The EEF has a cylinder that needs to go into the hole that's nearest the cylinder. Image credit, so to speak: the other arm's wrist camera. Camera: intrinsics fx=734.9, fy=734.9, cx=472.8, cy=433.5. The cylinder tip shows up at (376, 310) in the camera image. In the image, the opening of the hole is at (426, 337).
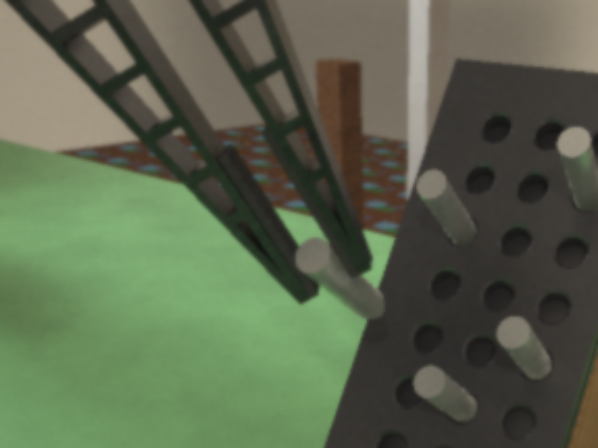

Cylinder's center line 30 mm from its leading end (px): (321, 263)
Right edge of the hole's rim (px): (441, 336)
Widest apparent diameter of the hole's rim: 31 px
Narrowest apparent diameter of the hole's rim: 27 px
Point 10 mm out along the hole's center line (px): (414, 326)
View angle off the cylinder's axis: 31°
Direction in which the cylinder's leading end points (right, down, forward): [0.28, 0.19, 0.94]
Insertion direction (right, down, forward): [0.28, 0.19, 0.94]
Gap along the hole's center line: 28.5 mm
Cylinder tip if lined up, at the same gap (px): (389, 302)
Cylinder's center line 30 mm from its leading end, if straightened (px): (321, 263)

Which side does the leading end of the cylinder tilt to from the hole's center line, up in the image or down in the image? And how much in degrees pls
0°

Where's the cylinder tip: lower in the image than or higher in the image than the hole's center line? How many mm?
Lower, 1.8 mm

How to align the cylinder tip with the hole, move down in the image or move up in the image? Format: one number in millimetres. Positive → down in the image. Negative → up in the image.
-1.8
